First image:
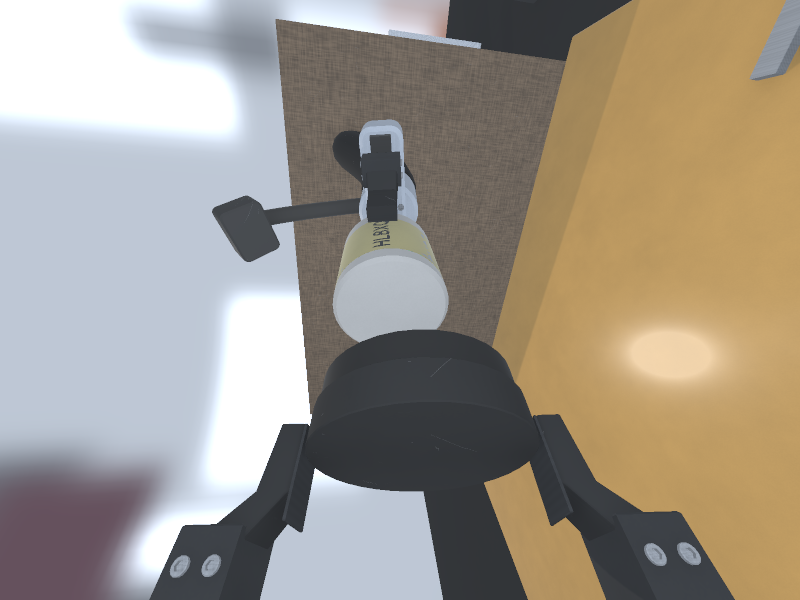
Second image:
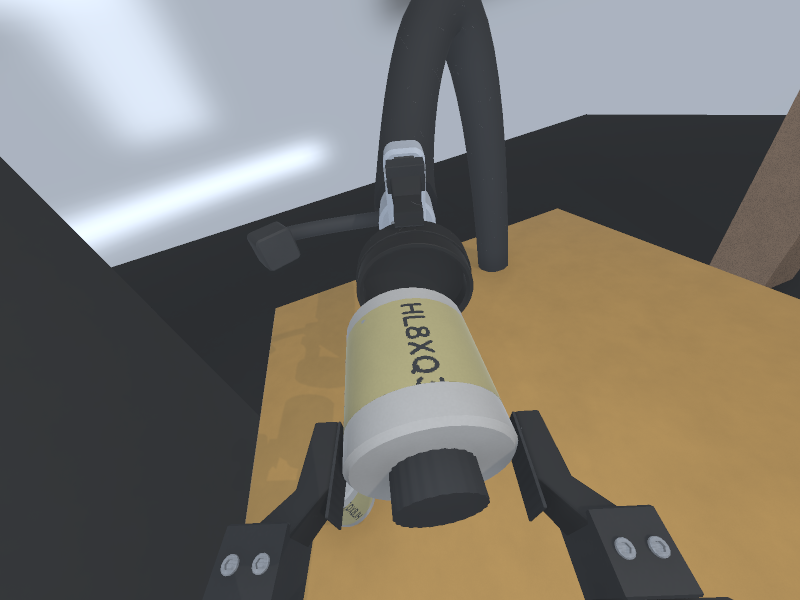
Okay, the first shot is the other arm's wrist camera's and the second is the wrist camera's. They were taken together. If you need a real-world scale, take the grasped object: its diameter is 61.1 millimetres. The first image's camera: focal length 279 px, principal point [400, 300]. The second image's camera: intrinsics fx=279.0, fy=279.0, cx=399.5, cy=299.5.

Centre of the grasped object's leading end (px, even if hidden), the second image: [405, 332]

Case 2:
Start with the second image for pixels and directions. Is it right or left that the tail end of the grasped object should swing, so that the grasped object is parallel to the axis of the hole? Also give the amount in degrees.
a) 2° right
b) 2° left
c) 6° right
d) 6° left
d

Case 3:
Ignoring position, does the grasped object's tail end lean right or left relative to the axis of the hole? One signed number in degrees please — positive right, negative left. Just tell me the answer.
6
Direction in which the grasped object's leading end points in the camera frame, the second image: [-0.13, -0.61, 0.78]
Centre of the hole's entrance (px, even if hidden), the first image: [416, 390]
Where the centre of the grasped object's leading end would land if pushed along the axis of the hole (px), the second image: [402, 282]

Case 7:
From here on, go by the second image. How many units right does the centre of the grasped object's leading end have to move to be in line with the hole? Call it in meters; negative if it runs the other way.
0.0073

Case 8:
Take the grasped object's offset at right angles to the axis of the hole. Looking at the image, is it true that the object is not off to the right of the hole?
Yes

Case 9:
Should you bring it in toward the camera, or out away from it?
Out away from it

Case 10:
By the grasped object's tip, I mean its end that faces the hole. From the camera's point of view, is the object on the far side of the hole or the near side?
The near side

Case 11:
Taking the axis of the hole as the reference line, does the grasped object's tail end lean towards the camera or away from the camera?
Towards

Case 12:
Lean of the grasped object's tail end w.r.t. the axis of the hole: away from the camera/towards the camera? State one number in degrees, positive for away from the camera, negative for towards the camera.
-3
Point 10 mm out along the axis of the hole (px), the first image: [415, 370]
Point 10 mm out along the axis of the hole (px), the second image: [415, 304]
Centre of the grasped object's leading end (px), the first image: [391, 310]
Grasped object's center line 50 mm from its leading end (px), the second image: [423, 422]
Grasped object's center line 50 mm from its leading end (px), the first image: [388, 265]
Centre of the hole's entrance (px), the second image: [414, 294]
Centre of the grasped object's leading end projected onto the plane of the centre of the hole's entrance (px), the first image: [390, 381]
